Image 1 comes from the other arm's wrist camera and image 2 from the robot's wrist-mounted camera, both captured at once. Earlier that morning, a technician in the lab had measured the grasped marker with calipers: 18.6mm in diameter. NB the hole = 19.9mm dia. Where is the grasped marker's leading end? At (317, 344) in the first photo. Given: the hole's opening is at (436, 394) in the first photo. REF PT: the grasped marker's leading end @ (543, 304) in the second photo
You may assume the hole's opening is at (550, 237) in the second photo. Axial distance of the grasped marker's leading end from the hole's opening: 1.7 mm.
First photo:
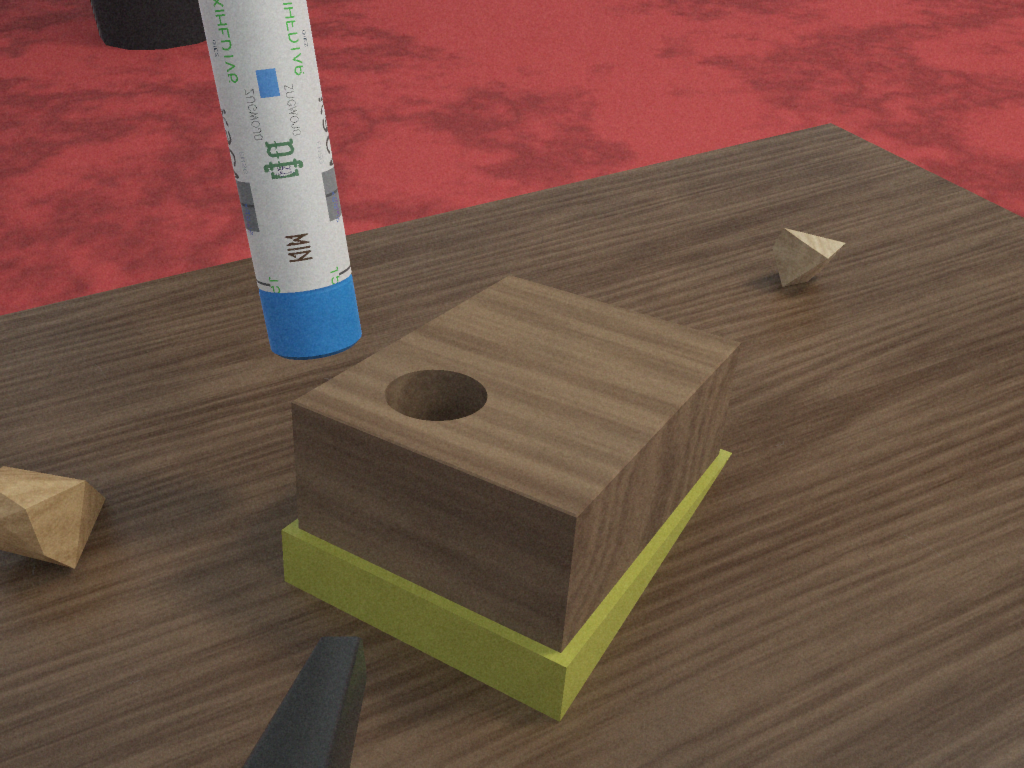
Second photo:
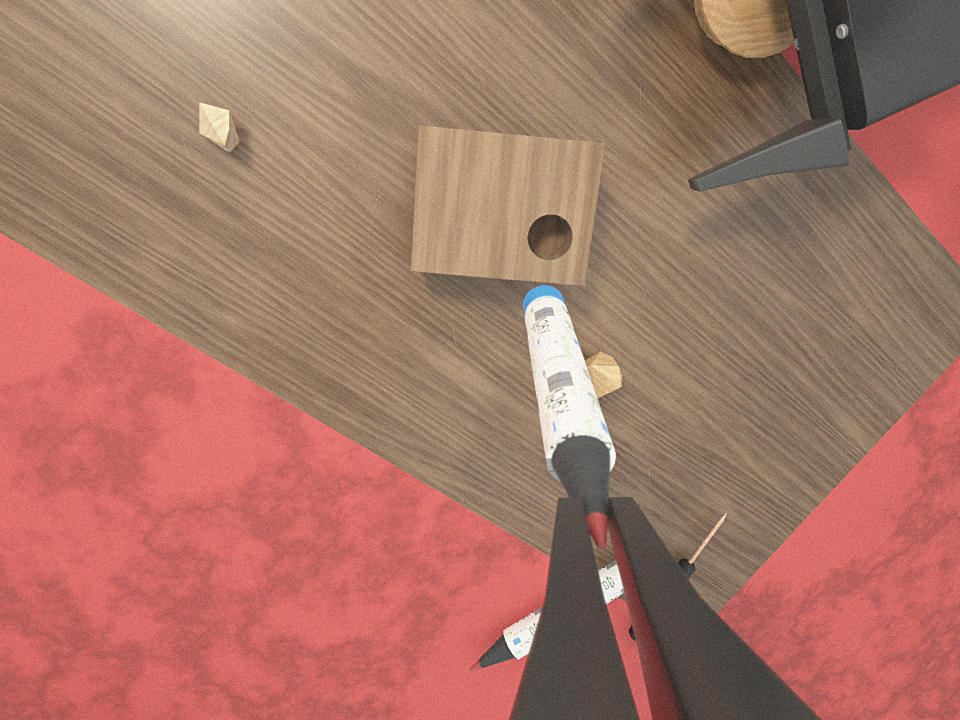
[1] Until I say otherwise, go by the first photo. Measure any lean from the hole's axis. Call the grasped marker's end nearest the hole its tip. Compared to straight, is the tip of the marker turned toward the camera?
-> Yes
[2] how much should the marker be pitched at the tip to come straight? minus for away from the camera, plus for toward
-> -7°
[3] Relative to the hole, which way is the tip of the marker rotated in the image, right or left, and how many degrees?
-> Right, 8 degrees
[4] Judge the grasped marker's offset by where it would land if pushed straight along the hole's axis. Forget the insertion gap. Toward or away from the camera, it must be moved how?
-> Toward the camera
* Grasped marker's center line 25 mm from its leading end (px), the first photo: (295, 225)
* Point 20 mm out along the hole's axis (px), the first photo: (438, 299)
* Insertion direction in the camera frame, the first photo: [-0.06, 0.87, 0.49]
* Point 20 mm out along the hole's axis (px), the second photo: (556, 241)
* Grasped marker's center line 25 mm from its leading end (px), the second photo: (548, 326)
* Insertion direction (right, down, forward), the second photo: [-0.01, -0.29, 0.96]
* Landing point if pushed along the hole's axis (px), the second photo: (542, 303)
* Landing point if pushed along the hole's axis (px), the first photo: (317, 351)
